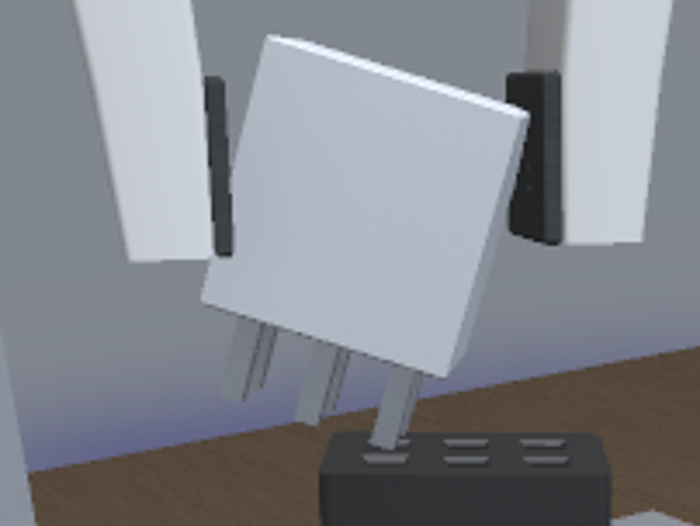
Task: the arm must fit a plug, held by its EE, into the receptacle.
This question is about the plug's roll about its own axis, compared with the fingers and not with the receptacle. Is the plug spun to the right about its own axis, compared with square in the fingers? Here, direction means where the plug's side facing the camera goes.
no

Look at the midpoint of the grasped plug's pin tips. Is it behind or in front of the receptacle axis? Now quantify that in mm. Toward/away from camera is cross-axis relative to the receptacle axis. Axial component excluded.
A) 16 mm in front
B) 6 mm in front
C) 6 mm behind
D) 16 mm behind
C

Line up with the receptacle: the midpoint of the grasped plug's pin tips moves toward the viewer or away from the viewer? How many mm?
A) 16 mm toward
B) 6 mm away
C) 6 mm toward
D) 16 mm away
C

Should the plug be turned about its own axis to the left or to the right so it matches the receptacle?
right

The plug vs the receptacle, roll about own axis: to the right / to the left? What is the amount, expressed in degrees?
left, 6 degrees

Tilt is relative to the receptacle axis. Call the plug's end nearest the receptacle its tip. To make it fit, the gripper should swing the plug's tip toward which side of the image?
Right

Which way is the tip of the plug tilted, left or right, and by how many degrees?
Left, 16 degrees

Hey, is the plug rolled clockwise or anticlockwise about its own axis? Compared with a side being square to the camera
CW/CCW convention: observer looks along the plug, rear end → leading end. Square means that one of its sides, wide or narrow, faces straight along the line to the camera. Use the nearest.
clockwise

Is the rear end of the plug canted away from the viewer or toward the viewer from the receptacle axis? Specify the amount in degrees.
toward, 1 degree

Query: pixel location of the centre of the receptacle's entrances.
(465, 452)

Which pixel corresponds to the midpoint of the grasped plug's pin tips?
(315, 414)

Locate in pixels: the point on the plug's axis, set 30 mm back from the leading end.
(393, 127)

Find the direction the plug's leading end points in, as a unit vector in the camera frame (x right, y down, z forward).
[-0.29, 0.92, 0.27]

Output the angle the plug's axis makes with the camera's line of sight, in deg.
77 degrees

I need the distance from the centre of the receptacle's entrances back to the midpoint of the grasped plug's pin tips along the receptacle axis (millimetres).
3 mm

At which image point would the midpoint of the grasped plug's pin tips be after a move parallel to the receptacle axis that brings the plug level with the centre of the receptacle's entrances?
(315, 440)

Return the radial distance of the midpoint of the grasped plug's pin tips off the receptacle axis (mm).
16 mm
